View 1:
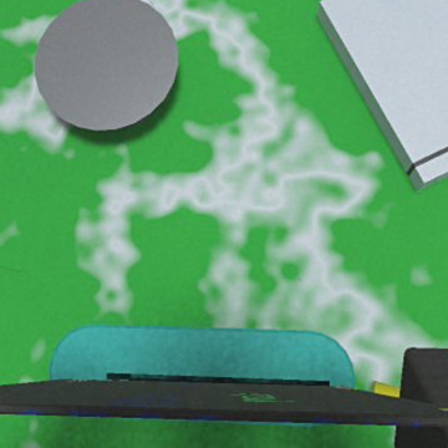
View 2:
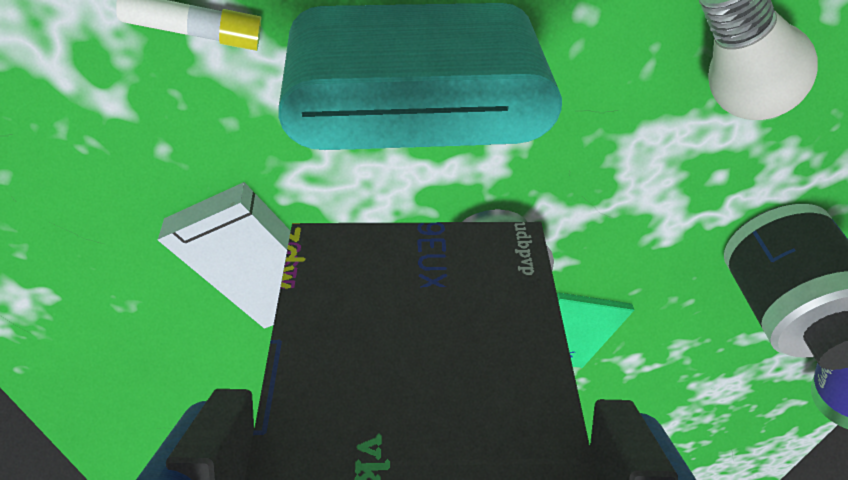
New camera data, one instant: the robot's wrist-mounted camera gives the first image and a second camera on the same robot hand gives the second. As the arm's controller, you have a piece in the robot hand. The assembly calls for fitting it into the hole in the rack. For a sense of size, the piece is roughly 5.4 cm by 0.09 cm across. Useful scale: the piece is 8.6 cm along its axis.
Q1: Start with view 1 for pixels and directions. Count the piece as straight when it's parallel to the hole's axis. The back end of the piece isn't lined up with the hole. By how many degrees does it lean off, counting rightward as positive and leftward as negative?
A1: +4°
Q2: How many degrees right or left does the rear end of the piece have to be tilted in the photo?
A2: 4° left.
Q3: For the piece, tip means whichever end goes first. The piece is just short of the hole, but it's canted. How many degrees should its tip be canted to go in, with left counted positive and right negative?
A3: -4°
